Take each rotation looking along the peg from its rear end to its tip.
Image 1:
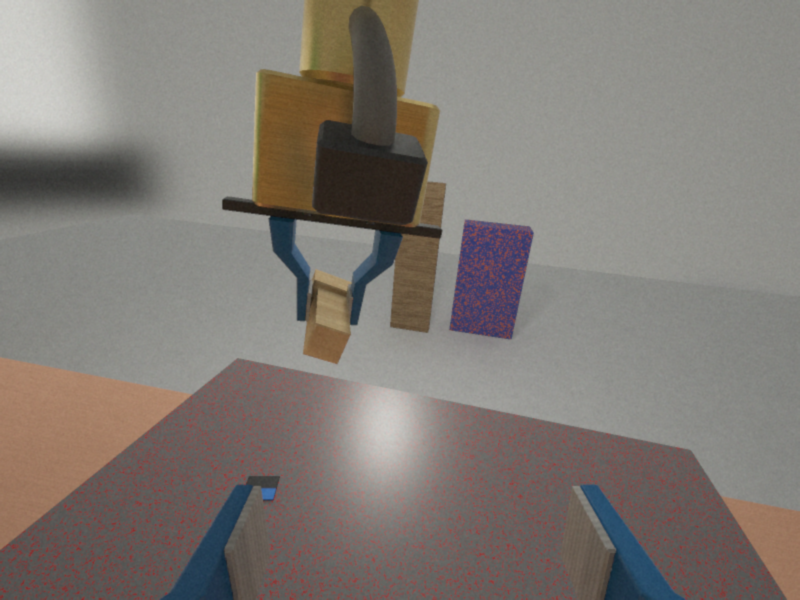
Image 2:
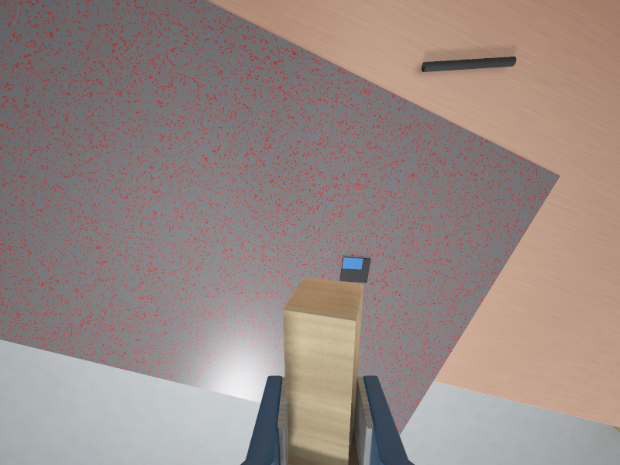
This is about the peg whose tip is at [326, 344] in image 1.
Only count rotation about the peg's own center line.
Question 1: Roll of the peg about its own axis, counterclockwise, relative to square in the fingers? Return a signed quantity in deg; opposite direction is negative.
15

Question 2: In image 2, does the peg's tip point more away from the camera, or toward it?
toward
